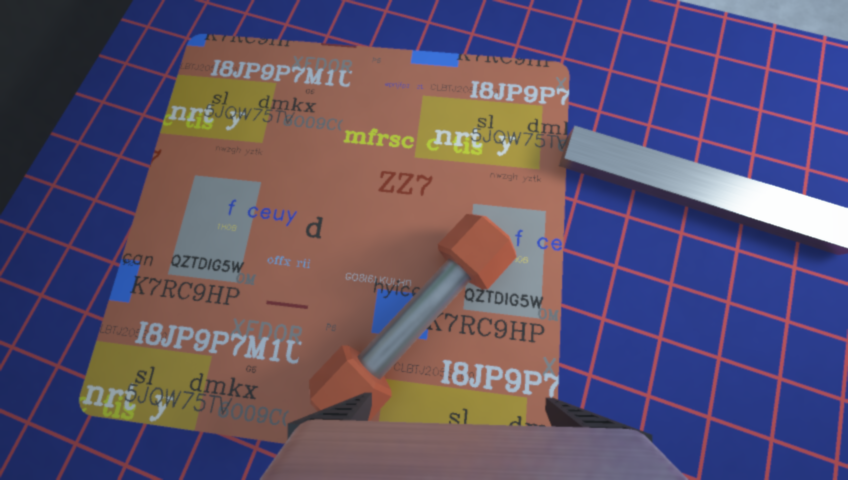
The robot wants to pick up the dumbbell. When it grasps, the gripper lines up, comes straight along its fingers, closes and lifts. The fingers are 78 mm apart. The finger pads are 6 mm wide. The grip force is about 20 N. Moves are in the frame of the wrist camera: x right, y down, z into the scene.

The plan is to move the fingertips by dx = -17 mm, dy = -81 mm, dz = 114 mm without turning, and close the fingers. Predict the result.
A finger hits the dumbbell on the way in.

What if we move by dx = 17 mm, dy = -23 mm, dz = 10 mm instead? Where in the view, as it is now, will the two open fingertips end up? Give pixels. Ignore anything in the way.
(410, 342) and (573, 345)

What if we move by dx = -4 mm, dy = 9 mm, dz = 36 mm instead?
(374, 387) and (517, 391)

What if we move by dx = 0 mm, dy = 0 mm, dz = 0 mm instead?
(372, 399) and (545, 403)

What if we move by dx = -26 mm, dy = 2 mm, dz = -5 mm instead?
(310, 409) and (488, 414)

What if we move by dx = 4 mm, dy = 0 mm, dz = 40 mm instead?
(389, 368) and (529, 372)

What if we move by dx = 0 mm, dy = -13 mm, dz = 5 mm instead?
(373, 367) and (542, 371)
